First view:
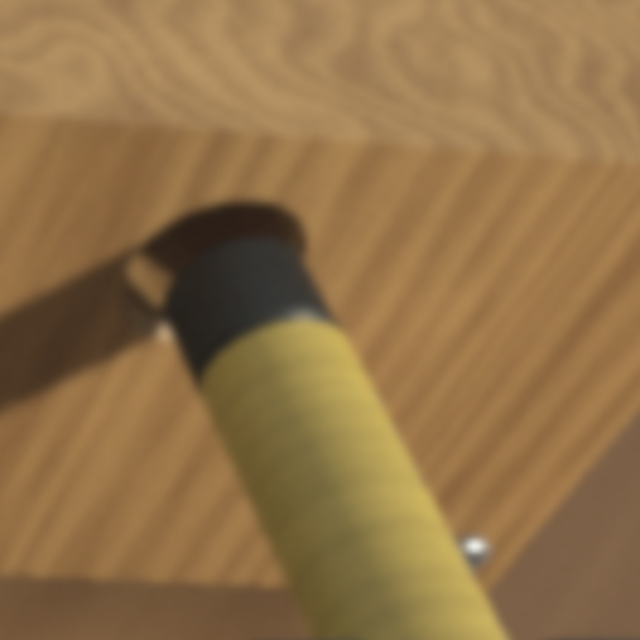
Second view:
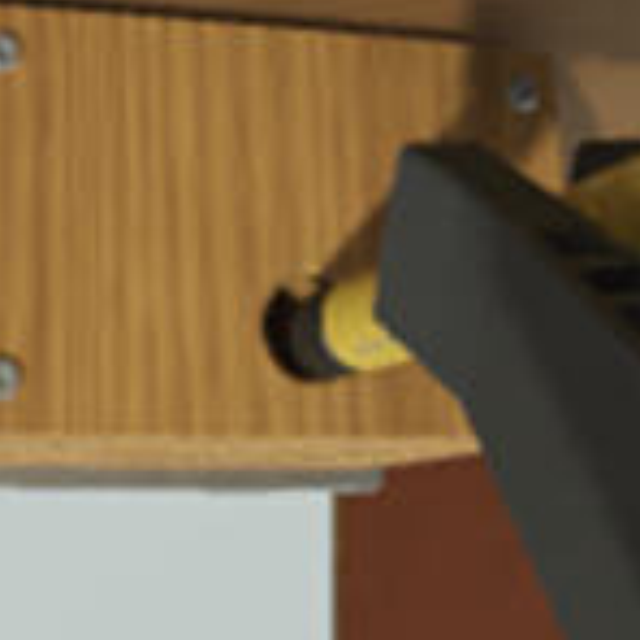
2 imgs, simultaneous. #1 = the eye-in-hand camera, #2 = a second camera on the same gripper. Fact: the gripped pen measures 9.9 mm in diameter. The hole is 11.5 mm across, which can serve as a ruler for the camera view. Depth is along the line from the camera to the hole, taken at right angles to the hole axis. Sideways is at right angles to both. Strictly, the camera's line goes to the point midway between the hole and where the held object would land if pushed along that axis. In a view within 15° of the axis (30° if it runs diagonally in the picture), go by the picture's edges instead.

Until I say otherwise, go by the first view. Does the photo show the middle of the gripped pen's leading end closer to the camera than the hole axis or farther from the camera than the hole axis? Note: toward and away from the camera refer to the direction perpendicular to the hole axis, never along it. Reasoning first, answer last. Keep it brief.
The first view: leading end at (228, 280), hole at (211, 271)
The second view: leading end at (327, 334), hole at (314, 324)
Let g be the gap along the axis, d the offset away from the first view's camera, and s the offset to the right in the first view
s ≈ 0.7 mm
In the first view it looks 1.1 mm out along the axis: 0.75 g + 0.66 d = 1.1
In the second view it looks 1.4 mm across the axis (down is positive): -0.9 d + 0.43 s = 1.4
Solving: g = 2.5 mm, d = -1.2 mm
So: closer
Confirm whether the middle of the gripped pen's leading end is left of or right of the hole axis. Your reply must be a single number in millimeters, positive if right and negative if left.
0.7
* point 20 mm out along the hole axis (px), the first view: (314, 473)
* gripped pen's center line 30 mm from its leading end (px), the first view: (390, 606)
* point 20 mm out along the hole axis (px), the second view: (397, 296)
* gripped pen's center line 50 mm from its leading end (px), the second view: (579, 246)
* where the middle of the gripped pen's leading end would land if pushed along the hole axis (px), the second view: (317, 337)
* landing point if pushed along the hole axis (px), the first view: (216, 257)
